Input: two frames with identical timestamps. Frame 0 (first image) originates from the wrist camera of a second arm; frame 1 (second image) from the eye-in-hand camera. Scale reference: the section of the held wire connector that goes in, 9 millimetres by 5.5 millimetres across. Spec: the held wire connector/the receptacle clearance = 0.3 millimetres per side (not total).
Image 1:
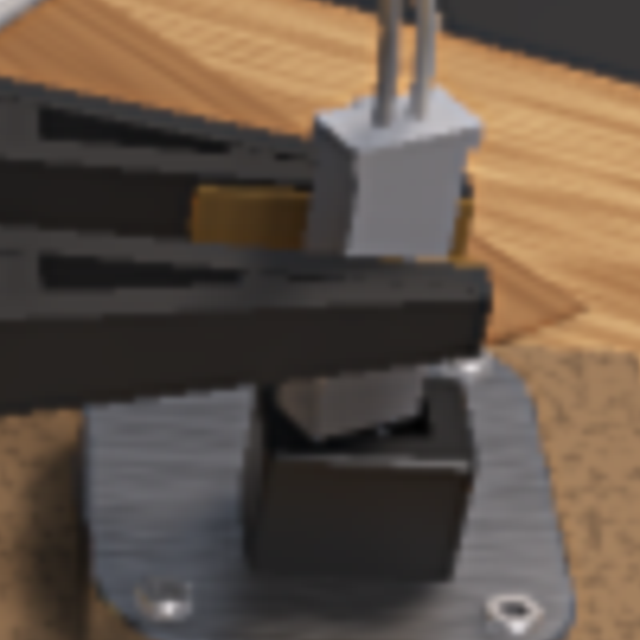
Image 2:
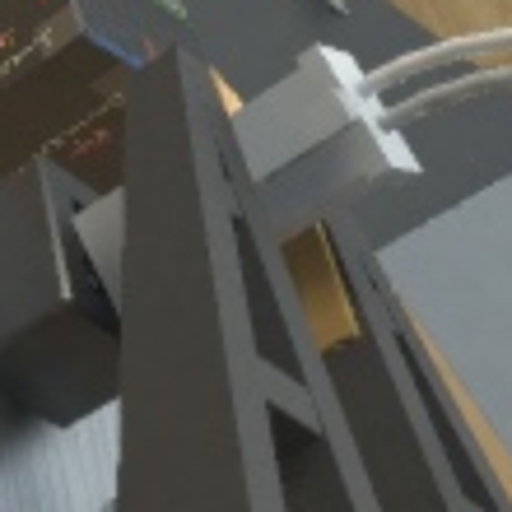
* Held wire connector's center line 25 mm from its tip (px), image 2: [369, 108]
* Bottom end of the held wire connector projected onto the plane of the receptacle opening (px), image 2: [108, 273]

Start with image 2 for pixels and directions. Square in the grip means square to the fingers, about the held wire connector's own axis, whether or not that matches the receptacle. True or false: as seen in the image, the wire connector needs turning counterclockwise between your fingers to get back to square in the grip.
False

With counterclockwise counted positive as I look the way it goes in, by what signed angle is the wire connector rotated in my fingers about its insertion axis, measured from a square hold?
27°

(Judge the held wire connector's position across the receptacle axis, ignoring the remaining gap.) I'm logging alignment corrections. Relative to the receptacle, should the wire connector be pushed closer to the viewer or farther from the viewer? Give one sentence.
It should be pushed farther from the viewer.

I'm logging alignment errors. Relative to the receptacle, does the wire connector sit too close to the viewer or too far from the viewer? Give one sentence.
It sits too close to the viewer.
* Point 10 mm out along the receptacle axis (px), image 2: [201, 195]
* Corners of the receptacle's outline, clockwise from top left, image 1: [300, 389], [426, 395], [433, 439], [305, 433]
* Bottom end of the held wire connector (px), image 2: [110, 272]
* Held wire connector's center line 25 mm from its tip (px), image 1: [398, 120]

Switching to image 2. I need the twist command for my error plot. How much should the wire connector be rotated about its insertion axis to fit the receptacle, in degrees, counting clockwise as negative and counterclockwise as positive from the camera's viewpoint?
-27°

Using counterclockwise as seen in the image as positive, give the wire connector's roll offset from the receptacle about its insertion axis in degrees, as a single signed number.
27
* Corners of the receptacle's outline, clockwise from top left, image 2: [70, 195], [118, 229], [140, 321], [89, 287]
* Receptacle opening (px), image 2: [104, 257]
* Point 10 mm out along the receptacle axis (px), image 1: [387, 302]
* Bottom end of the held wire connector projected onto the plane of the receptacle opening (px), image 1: [345, 414]
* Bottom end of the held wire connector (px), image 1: [346, 412]

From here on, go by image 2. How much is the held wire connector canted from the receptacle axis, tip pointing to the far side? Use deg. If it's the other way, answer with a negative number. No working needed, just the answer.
0

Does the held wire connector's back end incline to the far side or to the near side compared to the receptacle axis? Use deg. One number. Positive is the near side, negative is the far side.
0
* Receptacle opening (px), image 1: [366, 414]
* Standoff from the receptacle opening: 0.2 mm

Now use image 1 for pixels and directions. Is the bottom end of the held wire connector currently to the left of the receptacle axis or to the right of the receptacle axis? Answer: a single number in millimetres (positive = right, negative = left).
-1.5
